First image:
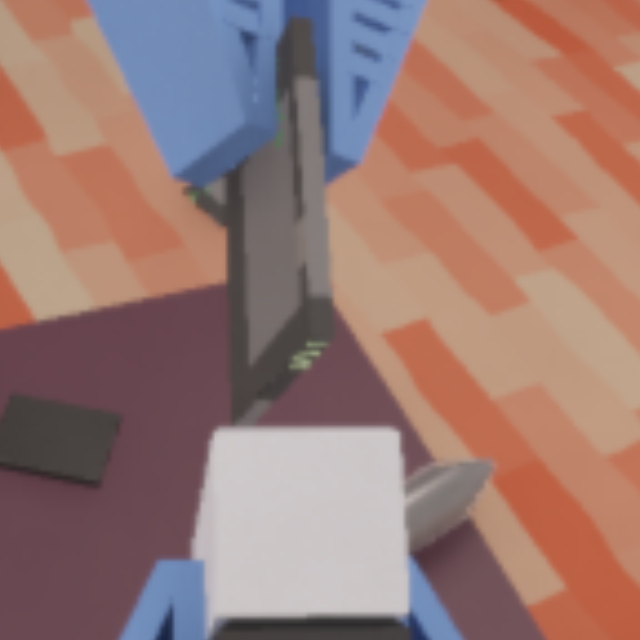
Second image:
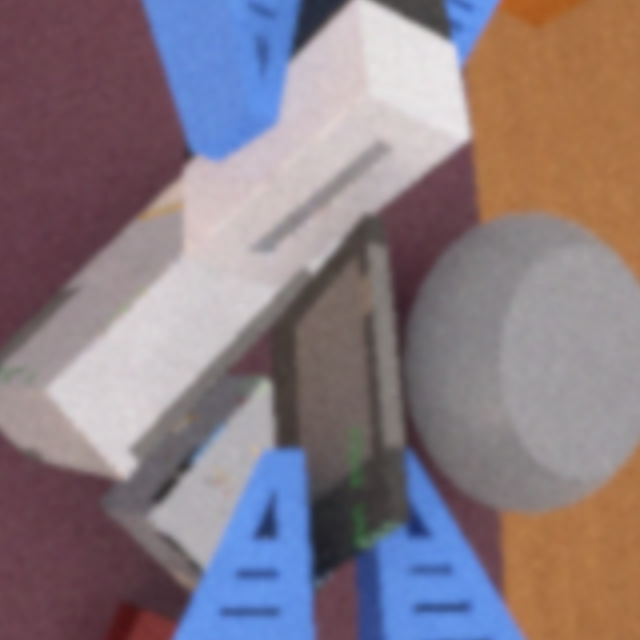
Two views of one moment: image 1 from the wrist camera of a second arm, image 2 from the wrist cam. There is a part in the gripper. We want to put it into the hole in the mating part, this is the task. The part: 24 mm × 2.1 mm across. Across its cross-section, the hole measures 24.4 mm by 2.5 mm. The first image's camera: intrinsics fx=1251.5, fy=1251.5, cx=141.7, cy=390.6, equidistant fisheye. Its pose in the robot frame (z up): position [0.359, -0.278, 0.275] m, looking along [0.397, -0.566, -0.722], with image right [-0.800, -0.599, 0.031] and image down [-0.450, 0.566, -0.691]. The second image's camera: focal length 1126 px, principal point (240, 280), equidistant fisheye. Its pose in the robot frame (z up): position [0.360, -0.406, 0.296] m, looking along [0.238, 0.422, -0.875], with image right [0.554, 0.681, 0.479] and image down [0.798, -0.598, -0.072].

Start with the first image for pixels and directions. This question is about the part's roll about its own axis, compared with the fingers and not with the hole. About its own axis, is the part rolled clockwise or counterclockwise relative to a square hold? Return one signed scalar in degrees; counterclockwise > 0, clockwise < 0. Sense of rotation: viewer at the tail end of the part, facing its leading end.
-20
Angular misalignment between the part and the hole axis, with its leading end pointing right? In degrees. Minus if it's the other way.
0
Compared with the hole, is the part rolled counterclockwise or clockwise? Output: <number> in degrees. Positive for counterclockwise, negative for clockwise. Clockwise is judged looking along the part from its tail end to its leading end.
12
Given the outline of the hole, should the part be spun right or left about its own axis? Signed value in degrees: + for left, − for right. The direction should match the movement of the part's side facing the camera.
12
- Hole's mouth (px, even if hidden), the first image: (281, 490)
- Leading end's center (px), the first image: (278, 387)
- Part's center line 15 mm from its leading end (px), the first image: (272, 236)
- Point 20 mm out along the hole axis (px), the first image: (273, 280)
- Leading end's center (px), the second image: (322, 274)
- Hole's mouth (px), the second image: (318, 202)
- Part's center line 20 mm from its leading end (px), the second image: (332, 446)
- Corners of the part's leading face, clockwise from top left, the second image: (364, 210), (383, 215), (287, 328), (270, 324)
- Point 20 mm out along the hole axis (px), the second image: (327, 361)
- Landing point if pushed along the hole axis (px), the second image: (318, 202)
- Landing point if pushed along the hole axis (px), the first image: (282, 490)
